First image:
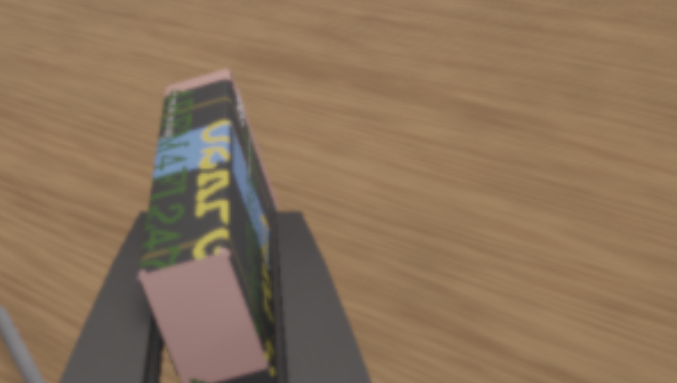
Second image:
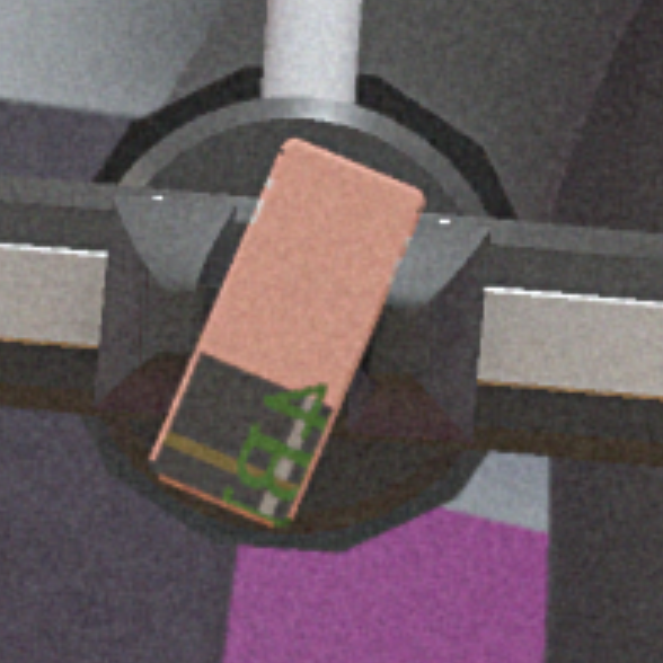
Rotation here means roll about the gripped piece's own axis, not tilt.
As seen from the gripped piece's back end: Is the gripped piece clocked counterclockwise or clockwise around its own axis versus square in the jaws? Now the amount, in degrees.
Counterclockwise, 18°
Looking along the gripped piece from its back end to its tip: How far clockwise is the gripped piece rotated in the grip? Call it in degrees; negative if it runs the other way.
-18
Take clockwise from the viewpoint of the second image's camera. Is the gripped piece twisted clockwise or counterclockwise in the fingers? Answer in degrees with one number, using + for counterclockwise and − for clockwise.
-18
